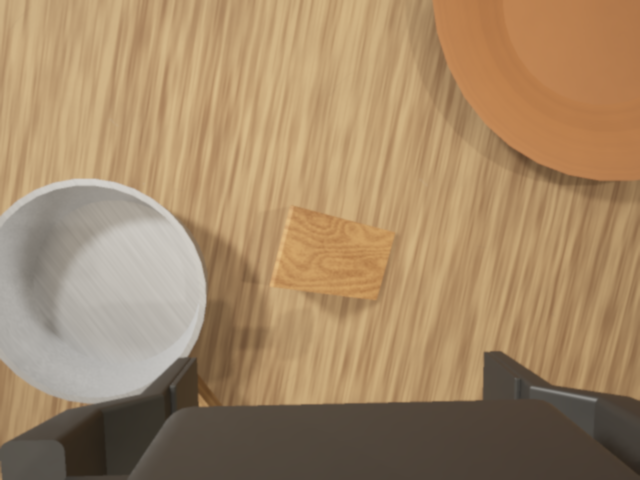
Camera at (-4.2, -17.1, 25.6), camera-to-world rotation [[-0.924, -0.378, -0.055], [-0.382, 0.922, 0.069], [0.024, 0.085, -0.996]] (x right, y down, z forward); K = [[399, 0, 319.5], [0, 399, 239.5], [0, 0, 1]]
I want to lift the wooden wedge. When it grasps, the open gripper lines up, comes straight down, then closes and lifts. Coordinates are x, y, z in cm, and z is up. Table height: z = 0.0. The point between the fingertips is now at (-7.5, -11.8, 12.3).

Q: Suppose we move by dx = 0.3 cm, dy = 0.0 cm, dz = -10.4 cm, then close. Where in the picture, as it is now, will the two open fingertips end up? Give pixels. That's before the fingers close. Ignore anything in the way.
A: (241, 308) and (403, 305)

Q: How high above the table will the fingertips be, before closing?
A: 1.9 cm

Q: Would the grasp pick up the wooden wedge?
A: No.
